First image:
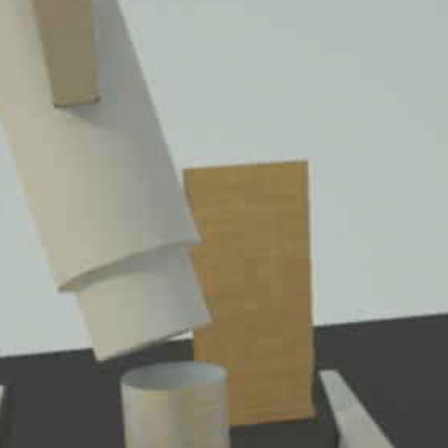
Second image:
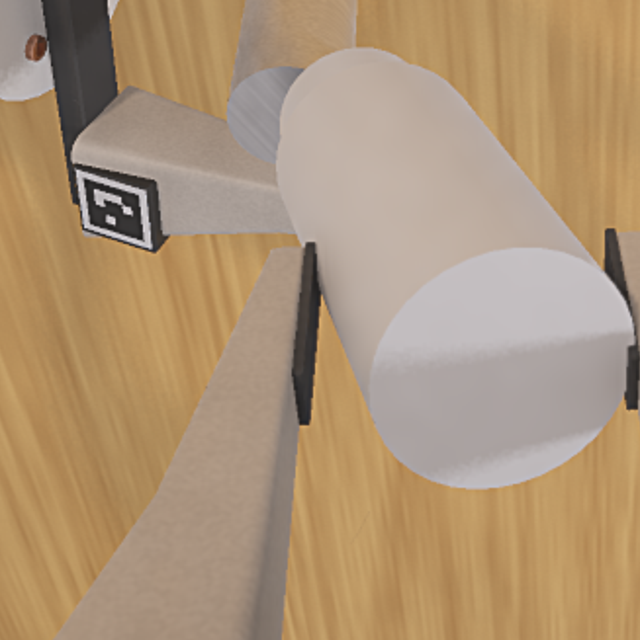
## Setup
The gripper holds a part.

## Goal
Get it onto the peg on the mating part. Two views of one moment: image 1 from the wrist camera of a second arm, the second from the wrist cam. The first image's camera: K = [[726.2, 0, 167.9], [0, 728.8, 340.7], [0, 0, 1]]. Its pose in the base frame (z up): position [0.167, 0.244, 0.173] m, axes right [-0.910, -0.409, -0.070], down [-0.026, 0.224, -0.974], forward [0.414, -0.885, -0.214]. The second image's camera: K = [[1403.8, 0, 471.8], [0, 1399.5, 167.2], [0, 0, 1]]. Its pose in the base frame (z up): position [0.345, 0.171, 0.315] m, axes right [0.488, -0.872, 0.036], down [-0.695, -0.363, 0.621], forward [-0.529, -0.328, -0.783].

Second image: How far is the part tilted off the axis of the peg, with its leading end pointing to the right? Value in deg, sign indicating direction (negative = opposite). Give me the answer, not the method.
-12.7
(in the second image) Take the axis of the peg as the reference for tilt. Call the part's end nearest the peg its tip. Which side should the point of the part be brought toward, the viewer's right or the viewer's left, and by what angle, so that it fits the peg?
The viewer's right, 12.7°
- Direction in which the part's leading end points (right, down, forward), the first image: [0.32, 0.95, -0.03]
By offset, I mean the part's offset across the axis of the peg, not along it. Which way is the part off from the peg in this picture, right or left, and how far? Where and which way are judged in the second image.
Right, 10.3 mm
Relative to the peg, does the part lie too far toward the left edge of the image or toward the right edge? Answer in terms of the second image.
It lies too far toward the right edge.
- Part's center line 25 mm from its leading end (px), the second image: [395, 186]
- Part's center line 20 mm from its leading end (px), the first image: [122, 246]
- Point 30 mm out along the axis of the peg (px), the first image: [161, 209]
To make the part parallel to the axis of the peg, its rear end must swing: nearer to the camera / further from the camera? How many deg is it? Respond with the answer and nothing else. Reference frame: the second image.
15.9 degrees further
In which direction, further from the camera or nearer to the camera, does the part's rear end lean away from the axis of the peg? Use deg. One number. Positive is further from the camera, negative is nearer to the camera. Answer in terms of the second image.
-15.9
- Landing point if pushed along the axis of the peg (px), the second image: [356, 104]
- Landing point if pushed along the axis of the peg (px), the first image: [156, 362]
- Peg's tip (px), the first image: [172, 375]
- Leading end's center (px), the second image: [356, 120]
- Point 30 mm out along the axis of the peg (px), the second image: [274, 245]
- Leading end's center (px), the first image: [154, 342]
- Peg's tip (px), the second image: [288, 117]
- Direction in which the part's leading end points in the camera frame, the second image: [-0.29, -0.39, 0.87]
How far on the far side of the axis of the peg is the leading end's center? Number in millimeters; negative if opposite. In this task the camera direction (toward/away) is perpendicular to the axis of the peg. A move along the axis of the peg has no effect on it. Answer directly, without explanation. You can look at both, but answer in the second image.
-3.7
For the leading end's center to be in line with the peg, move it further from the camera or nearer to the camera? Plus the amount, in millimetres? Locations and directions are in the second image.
3.7 mm further
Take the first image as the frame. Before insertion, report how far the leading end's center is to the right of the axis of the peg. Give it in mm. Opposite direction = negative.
-3.0
